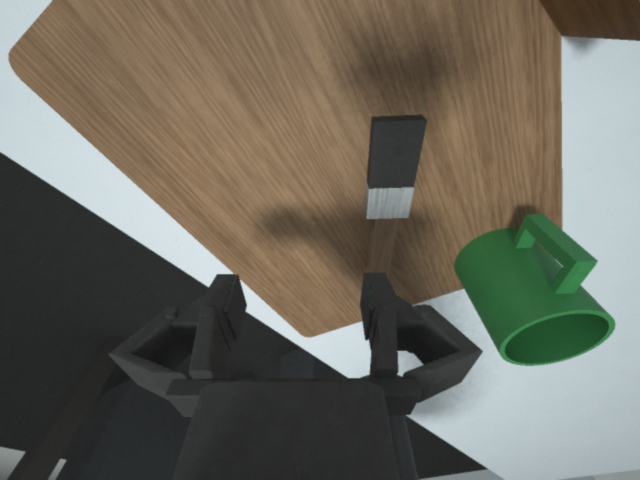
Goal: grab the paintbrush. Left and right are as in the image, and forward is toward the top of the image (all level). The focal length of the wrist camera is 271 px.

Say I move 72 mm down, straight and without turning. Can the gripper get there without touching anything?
Yes.

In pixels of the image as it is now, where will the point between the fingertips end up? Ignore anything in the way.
[307, 212]

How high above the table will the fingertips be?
23 mm

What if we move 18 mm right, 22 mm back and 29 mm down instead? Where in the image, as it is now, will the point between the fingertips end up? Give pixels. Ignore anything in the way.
[334, 278]

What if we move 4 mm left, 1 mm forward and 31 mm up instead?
[287, 346]
